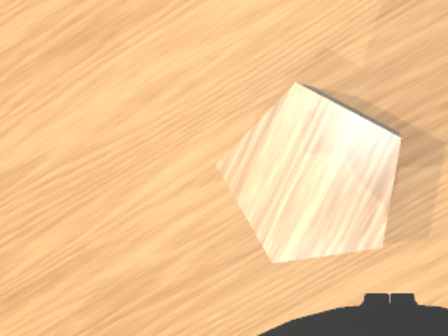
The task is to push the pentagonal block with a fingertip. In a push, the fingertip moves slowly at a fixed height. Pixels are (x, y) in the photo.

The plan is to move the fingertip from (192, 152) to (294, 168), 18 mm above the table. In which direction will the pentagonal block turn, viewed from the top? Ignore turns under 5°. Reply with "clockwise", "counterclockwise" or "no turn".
no turn
